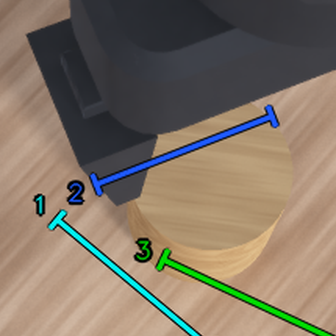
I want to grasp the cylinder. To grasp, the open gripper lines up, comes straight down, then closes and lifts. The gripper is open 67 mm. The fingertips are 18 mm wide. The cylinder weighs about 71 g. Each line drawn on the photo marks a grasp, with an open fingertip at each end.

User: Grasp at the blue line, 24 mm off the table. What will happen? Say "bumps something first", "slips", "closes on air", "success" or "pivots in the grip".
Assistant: success
